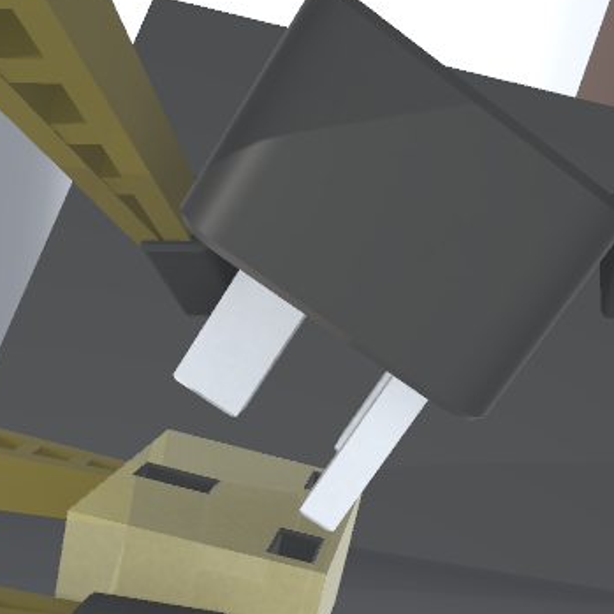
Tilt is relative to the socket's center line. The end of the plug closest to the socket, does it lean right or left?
It leans left.
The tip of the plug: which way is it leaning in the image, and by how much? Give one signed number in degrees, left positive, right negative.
20°
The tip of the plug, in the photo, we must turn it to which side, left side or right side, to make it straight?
right
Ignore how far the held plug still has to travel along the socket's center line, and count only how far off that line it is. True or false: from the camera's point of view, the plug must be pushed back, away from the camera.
True
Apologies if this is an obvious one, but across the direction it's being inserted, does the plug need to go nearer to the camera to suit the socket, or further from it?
further
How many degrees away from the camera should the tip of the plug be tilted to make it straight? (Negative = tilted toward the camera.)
-4°
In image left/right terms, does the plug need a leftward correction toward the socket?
Yes
